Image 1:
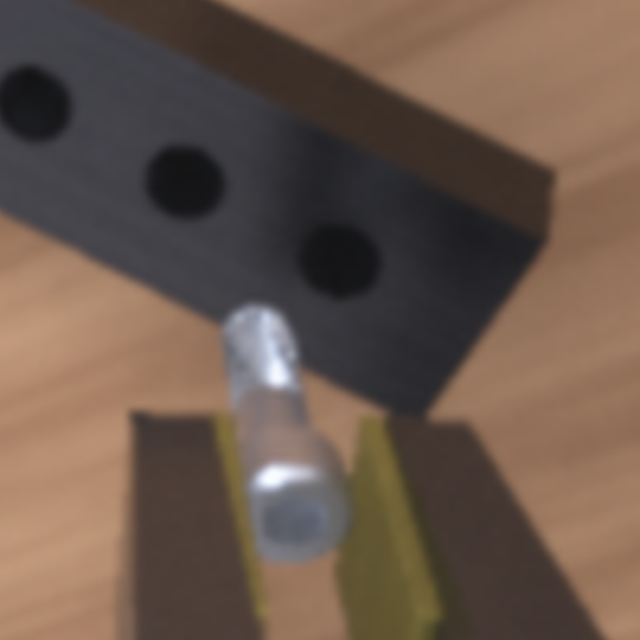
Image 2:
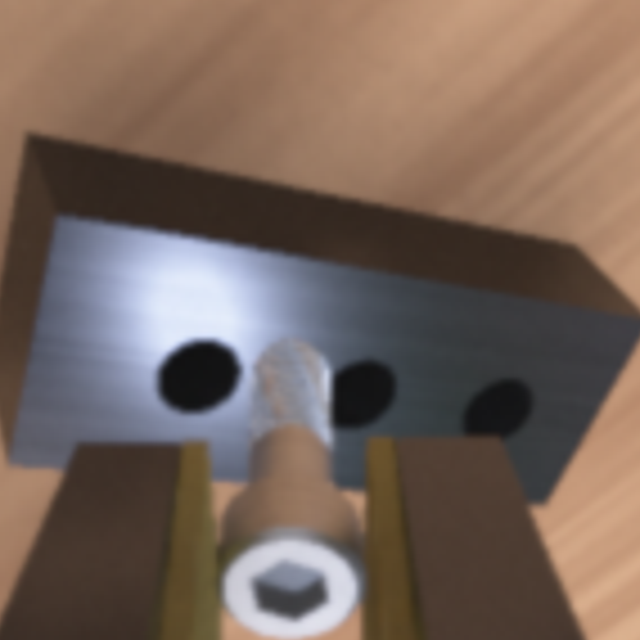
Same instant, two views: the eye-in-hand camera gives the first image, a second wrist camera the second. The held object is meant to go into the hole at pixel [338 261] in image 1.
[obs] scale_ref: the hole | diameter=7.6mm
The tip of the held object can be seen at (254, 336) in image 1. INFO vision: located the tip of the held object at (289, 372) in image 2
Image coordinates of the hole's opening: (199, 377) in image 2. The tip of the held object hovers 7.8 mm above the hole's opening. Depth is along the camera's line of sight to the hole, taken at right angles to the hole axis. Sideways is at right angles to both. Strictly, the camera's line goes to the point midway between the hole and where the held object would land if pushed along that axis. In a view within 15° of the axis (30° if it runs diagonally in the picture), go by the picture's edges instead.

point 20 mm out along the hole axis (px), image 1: (300, 377)
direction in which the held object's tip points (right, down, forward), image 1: [0.02, -0.55, 0.83]
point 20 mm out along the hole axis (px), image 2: (269, 529)
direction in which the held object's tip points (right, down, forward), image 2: [0.00, -0.69, 0.72]
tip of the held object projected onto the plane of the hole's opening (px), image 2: (260, 319)
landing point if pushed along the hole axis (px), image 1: (271, 293)
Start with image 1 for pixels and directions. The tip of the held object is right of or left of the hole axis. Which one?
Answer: left
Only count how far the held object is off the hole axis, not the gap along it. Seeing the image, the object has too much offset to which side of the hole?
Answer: The left
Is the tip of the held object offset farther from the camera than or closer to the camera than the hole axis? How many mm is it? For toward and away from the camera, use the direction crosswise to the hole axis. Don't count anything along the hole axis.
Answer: farther, 5.3 mm
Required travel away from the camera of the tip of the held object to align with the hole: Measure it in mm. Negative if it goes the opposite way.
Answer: -5.3
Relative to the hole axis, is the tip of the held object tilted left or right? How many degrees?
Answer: left, 18°
